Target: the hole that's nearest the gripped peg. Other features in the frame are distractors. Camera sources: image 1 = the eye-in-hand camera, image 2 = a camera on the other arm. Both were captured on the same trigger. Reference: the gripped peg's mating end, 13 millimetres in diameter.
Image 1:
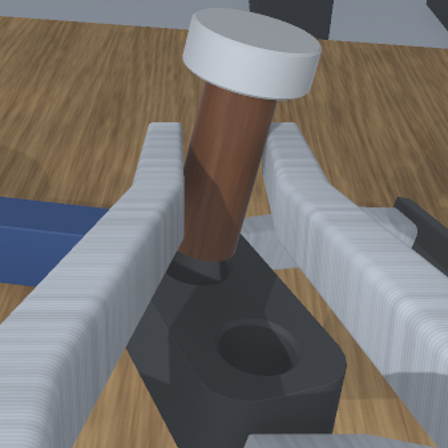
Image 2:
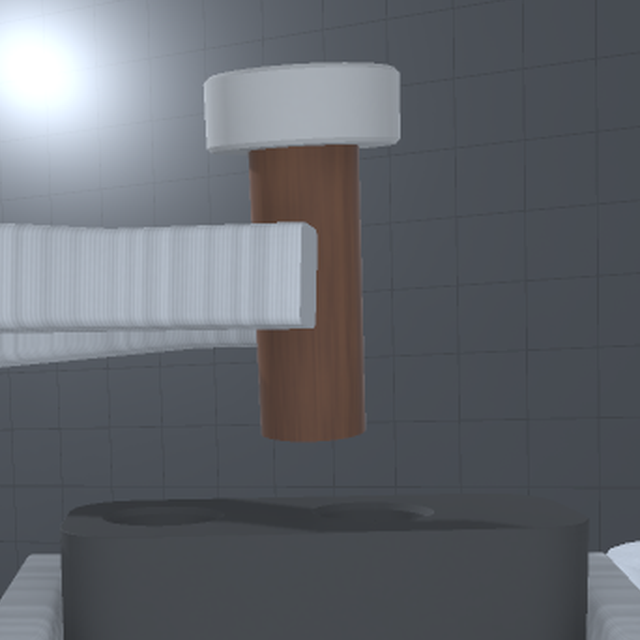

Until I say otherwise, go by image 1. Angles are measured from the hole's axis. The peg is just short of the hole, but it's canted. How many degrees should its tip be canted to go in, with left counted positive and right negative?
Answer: -6°

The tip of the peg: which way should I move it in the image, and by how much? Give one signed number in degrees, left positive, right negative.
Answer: -6°

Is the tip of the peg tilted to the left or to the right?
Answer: The tip is tilted to the left.

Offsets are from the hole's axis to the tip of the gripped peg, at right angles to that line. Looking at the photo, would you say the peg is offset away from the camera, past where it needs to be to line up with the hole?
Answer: No
